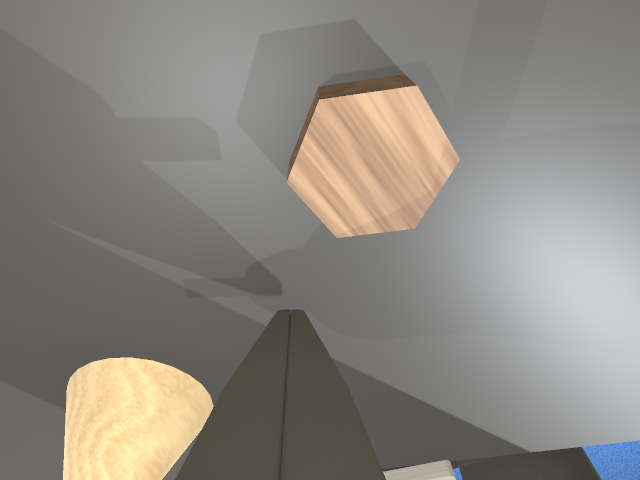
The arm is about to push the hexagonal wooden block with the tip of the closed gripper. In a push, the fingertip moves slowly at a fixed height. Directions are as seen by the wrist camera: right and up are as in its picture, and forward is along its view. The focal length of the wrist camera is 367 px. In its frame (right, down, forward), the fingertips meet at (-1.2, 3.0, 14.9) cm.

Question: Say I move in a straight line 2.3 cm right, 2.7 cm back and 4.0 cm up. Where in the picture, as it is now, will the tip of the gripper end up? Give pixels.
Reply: (354, 211)

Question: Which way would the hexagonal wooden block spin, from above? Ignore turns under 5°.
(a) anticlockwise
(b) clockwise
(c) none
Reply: c
